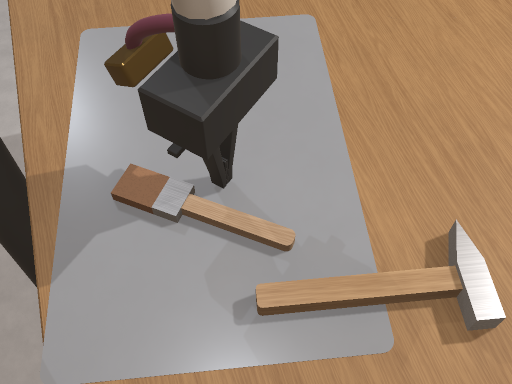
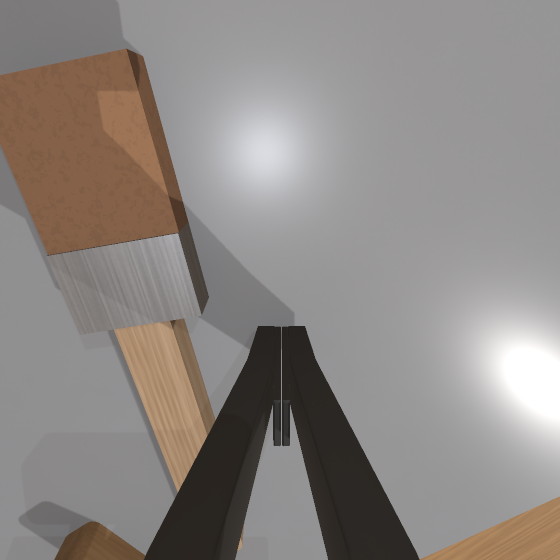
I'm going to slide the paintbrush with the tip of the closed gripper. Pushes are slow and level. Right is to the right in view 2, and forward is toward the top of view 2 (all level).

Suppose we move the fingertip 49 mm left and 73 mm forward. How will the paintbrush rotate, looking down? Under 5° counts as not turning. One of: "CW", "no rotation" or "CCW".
CCW
